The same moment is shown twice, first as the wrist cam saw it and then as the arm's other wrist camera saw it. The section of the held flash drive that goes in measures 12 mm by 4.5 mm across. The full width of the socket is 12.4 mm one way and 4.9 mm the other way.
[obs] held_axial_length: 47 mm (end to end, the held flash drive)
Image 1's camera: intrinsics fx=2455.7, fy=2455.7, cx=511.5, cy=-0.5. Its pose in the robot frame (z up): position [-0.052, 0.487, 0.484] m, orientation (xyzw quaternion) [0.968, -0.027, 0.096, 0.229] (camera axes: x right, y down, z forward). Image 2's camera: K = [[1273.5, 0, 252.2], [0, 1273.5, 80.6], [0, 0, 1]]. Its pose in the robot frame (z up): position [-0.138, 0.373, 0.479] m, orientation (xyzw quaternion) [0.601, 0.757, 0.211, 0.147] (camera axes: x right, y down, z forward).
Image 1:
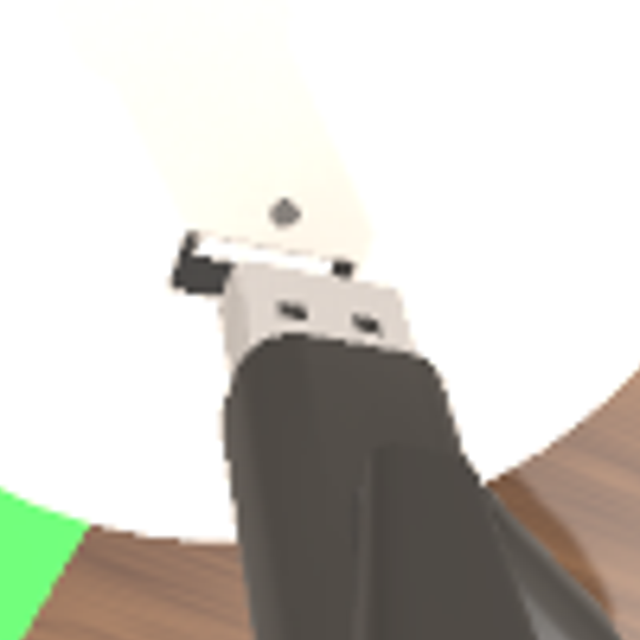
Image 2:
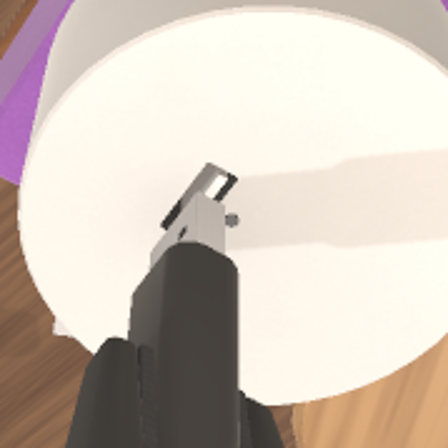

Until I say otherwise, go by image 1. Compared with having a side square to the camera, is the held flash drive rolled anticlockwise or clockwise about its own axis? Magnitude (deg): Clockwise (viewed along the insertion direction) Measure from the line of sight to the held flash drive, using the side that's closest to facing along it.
28 deg clockwise
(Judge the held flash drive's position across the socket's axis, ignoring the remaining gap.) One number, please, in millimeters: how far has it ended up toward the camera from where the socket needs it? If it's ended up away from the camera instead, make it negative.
-1 mm
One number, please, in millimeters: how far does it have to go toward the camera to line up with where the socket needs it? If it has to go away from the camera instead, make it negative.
+1 mm
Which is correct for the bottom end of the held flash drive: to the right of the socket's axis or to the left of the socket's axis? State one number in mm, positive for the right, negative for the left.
3
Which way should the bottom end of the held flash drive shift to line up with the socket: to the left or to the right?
left
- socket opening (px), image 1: [262, 275]
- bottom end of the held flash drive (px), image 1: [309, 297]
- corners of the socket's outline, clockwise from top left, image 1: [186, 229], [357, 262], [336, 320], [166, 289]
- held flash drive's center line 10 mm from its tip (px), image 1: [328, 383]
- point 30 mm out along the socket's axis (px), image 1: [318, 549]
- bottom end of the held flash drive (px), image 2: [187, 228]
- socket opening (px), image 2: [198, 202]
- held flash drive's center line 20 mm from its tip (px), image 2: [182, 327]
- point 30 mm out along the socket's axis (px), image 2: [197, 355]
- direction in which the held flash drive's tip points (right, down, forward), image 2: [-0.01, -0.49, 0.87]
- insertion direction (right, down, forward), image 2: [-0.03, -0.50, 0.87]
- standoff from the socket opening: 2 mm
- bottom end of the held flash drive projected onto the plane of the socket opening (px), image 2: [187, 218]
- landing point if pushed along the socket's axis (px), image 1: [305, 280]
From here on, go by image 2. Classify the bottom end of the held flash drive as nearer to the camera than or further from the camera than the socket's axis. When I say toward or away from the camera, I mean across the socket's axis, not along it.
further
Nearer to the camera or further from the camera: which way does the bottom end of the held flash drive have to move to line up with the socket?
nearer
